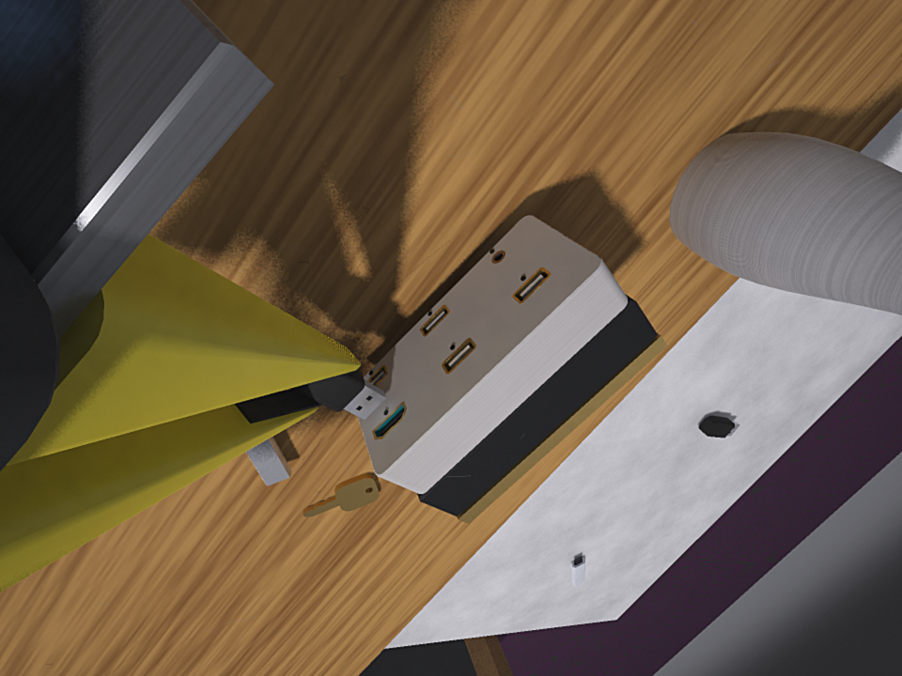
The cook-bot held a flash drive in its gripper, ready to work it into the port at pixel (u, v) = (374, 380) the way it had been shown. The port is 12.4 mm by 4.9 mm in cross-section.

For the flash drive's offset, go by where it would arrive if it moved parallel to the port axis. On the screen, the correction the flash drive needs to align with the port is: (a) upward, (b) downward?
(a) upward
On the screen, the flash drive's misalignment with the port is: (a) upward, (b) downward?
(b) downward
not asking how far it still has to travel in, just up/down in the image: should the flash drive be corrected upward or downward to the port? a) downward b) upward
b
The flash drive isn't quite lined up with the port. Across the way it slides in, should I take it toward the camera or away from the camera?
away
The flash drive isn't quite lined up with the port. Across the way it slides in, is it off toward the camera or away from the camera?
toward
